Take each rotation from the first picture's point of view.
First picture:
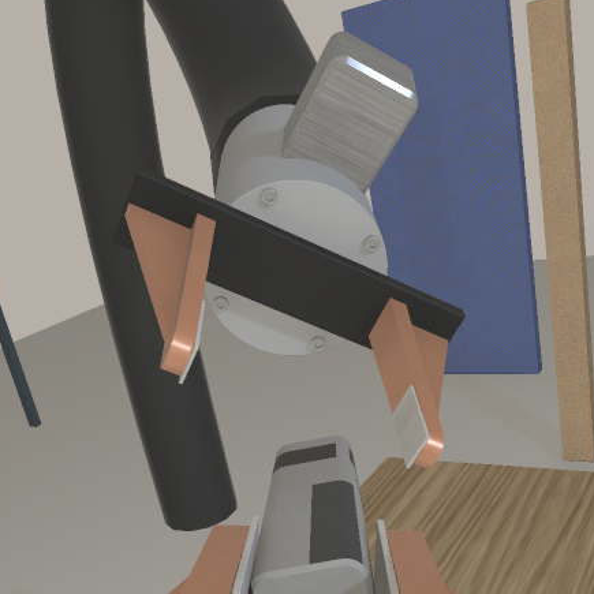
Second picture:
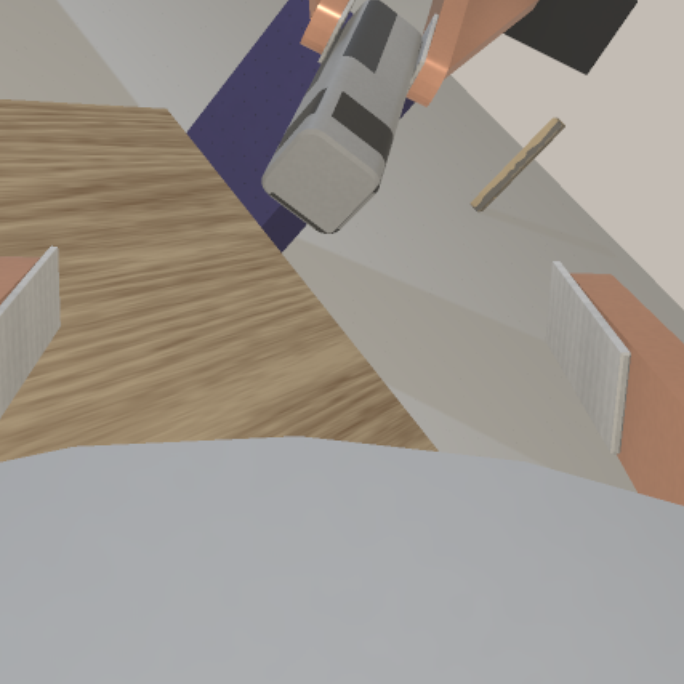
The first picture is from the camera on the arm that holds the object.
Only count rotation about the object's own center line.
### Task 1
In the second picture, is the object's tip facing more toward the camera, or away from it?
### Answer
Toward
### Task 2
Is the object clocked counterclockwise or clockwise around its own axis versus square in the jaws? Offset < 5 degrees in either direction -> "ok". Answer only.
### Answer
Counterclockwise
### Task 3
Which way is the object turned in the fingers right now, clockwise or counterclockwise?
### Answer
Counterclockwise
